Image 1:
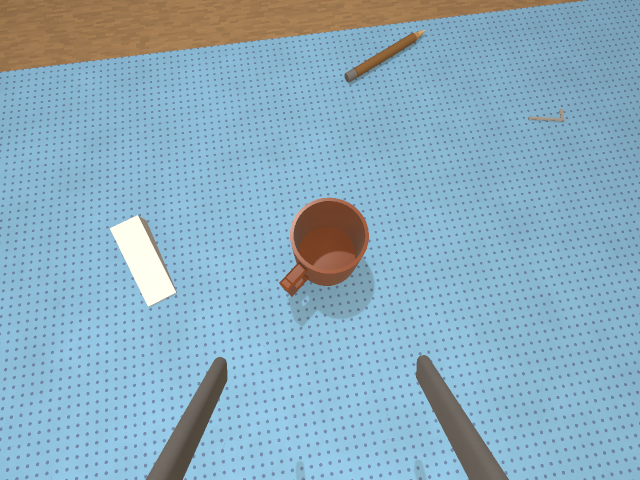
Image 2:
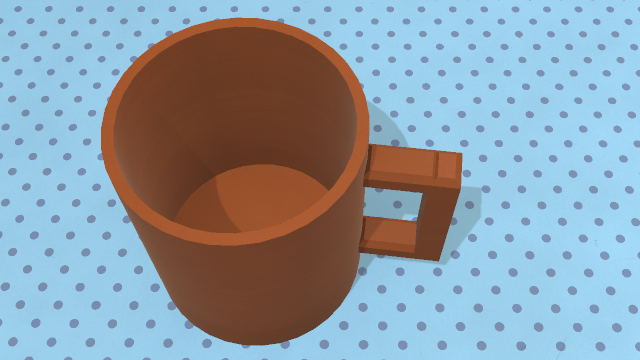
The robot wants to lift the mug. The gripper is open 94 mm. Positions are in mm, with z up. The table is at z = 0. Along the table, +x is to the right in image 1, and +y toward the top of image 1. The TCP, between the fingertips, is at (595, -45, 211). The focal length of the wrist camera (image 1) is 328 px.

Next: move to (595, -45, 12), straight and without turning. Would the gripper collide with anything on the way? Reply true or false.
false
